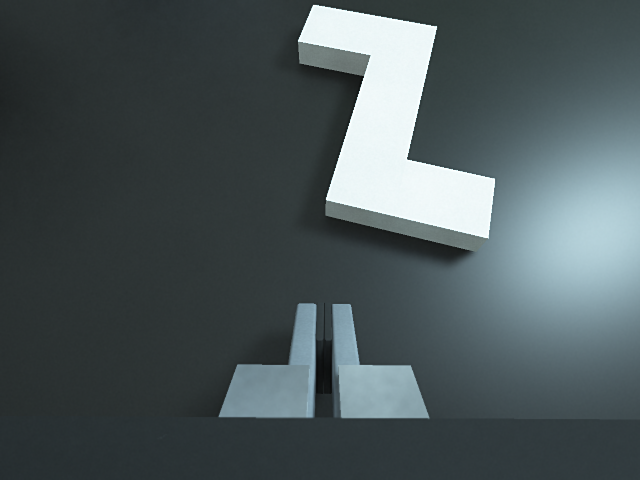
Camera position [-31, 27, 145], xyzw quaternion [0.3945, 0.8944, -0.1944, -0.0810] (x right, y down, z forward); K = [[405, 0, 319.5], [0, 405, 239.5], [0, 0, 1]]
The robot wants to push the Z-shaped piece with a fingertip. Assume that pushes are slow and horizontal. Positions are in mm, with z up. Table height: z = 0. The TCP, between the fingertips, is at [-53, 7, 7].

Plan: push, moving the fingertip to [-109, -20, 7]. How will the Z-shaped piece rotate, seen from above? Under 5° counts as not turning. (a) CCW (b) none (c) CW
b

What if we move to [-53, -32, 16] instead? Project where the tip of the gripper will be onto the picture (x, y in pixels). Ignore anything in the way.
[241, 245]

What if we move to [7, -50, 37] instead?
[15, 323]
